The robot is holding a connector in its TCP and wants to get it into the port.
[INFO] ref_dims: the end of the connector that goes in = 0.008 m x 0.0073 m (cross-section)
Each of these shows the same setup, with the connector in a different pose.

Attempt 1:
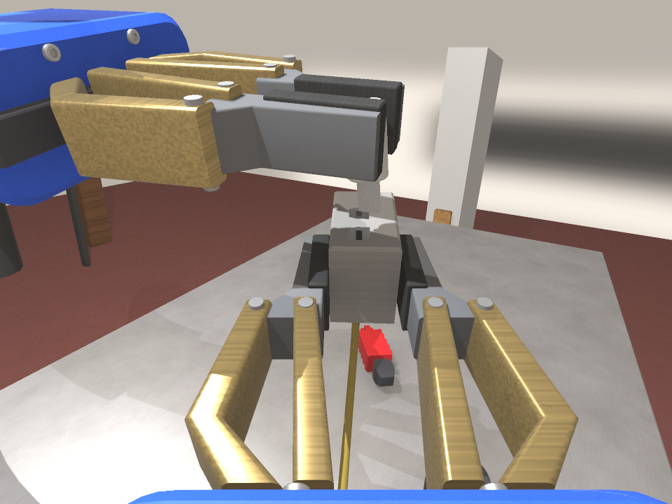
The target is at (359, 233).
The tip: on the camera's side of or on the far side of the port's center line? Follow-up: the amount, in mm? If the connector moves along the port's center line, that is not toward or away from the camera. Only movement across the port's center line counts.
0.8 mm to the camera's side
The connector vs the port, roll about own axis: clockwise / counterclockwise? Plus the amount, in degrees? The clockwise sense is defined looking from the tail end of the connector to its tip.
1° clockwise
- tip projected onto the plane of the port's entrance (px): (368, 234)
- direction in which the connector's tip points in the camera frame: [0.10, 0.80, 0.59]
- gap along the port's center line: 11.5 mm

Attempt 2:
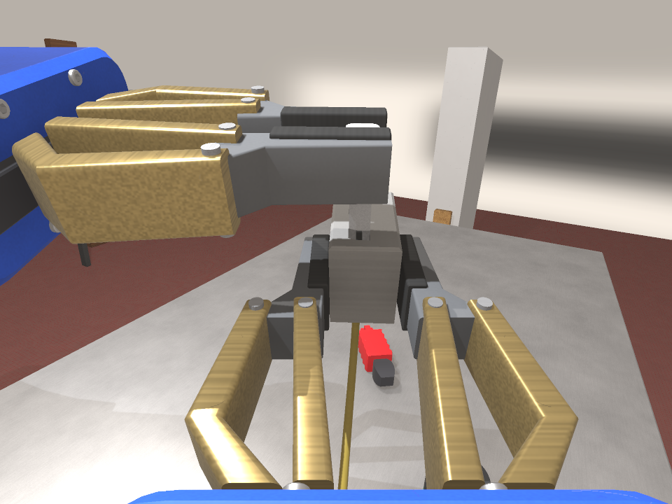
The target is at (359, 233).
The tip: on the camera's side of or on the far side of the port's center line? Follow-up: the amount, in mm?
0.0 mm
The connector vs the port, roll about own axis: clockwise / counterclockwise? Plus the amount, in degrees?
0°
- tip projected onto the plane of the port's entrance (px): (359, 233)
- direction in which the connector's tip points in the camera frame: [0.00, 0.81, 0.59]
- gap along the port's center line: 3.6 mm

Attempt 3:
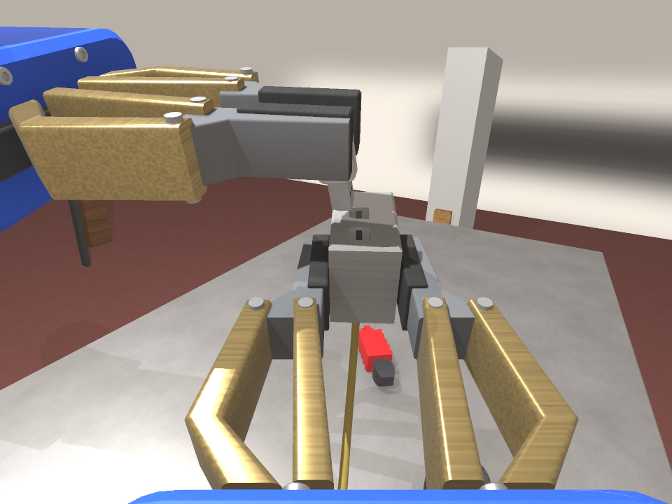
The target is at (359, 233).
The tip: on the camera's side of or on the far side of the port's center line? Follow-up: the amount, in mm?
8.5 mm to the far side
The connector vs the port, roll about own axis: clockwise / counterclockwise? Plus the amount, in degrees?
8° clockwise
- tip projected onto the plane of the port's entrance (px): (343, 220)
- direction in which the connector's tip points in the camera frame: [0.15, 0.78, 0.61]
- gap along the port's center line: 6.6 mm

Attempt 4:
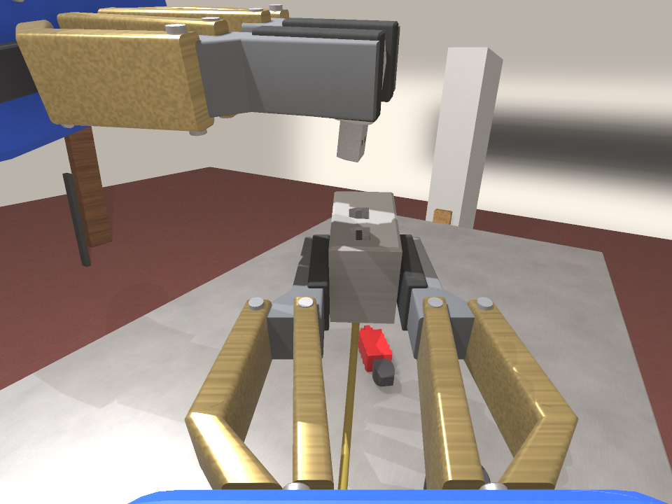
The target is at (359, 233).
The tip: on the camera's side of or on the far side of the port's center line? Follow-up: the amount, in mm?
0.8 mm to the far side
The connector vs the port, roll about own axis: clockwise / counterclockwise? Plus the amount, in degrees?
14° clockwise
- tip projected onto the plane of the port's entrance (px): (348, 231)
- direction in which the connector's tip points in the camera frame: [-0.10, 0.83, 0.55]
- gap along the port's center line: 28.6 mm

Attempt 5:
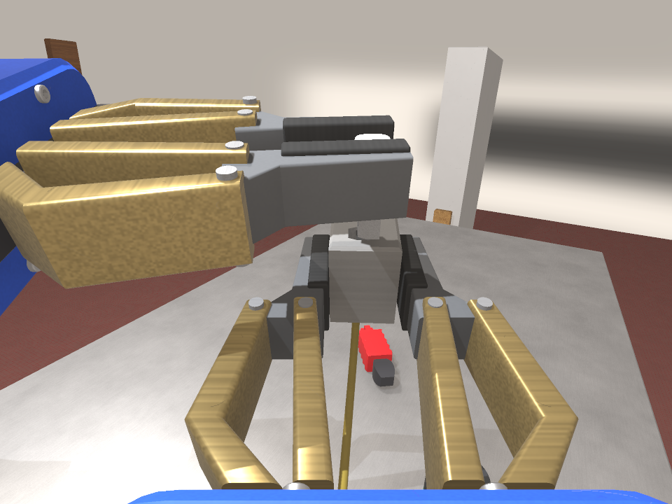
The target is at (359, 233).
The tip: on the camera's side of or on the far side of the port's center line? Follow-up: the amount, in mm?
3.2 mm to the camera's side
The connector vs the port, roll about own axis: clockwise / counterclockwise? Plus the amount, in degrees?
2° counterclockwise
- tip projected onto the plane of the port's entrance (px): (367, 238)
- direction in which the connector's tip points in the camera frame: [0.01, 0.72, 0.70]
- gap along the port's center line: 2.8 mm

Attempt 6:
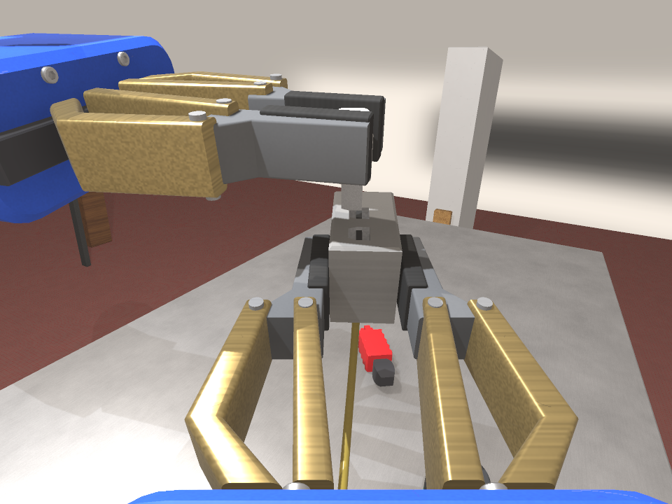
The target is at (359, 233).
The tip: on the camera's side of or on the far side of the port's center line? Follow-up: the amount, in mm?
9.9 mm to the far side
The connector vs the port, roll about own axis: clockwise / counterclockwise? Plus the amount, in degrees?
2° counterclockwise
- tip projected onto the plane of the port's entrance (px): (351, 218)
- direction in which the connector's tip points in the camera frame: [0.01, 0.75, 0.66]
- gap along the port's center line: 6.0 mm

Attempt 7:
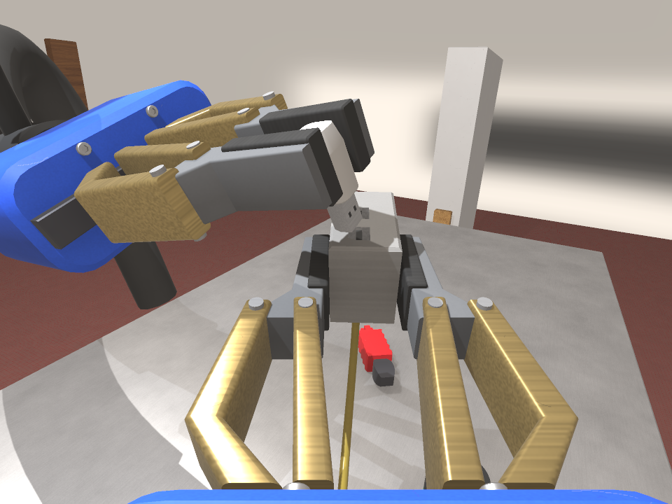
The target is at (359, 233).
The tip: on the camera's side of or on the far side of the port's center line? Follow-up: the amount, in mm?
6.3 mm to the camera's side
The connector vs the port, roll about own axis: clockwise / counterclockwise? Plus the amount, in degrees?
27° clockwise
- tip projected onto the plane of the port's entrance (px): (347, 243)
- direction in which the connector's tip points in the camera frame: [0.31, 0.77, 0.55]
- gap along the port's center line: 7.3 mm
